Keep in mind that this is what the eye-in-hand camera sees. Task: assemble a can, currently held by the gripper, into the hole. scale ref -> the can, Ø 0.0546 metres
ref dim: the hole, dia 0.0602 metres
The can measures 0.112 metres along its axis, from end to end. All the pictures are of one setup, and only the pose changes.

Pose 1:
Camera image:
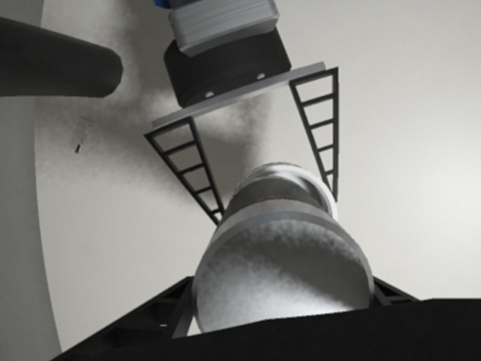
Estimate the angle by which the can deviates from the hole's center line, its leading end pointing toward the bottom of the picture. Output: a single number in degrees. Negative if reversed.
0
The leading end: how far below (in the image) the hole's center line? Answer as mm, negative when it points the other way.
-2
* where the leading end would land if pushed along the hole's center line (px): (270, 217)

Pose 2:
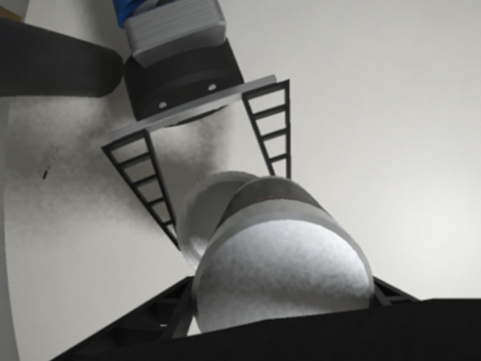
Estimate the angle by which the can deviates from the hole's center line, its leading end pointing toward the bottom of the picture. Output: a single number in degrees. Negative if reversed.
-9
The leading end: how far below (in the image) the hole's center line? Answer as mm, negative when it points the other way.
-5
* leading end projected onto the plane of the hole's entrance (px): (270, 220)
